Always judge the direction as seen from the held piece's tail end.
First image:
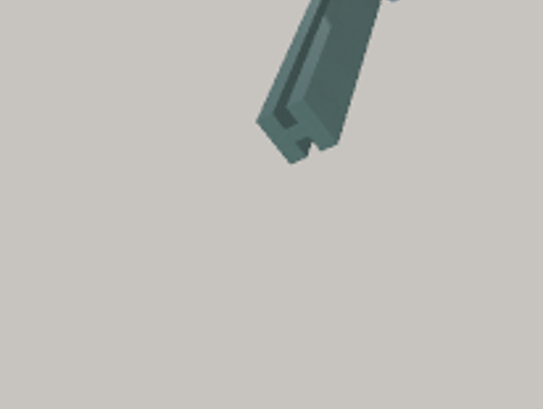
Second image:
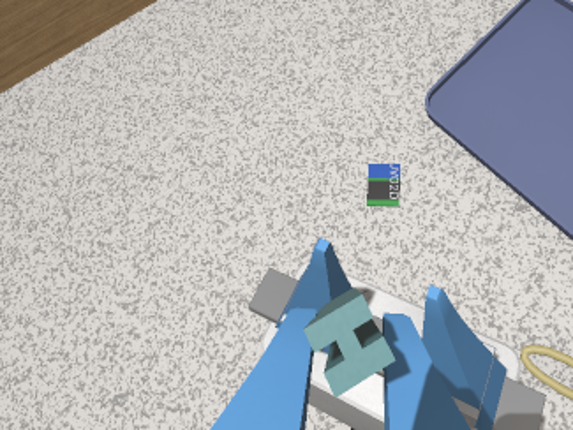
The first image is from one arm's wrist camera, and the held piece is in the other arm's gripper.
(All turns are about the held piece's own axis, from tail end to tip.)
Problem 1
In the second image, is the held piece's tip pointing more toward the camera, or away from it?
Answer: away
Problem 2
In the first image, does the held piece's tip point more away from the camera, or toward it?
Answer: toward
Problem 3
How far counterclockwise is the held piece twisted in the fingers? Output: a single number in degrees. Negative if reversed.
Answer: 31
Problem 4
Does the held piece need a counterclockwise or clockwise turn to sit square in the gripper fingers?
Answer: clockwise
